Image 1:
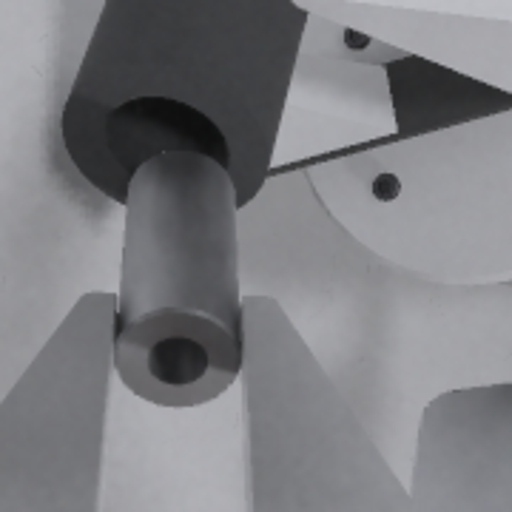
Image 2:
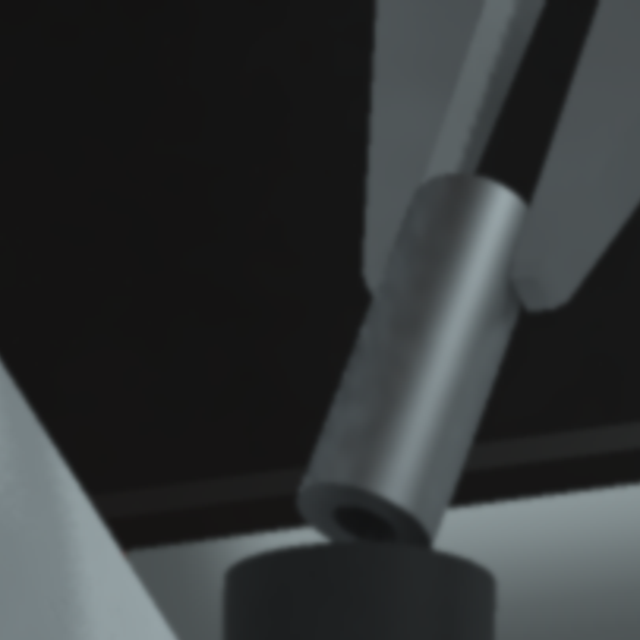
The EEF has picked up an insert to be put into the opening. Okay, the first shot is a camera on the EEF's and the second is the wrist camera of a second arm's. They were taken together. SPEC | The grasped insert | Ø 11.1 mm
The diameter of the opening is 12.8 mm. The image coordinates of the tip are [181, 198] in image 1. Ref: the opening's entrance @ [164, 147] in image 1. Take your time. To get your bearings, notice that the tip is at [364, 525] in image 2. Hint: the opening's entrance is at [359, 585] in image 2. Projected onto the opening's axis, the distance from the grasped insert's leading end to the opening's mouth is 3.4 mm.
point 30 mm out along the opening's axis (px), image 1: [89, 382]
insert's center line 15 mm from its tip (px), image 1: [179, 280]
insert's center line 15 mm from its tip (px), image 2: [427, 356]
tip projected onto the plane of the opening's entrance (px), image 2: [363, 569]
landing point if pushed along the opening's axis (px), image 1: [188, 174]

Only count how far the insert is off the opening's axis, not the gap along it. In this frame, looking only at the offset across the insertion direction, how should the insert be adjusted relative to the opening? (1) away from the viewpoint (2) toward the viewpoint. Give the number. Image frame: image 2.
1

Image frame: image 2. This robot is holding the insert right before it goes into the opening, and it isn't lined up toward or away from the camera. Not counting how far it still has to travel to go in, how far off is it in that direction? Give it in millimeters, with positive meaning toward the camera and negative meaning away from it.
+4.2 mm

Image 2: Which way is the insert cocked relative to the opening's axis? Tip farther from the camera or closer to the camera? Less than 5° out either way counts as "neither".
closer

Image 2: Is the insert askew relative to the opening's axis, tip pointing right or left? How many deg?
19° left

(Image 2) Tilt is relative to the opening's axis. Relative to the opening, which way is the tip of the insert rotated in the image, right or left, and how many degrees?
Left, 19 degrees
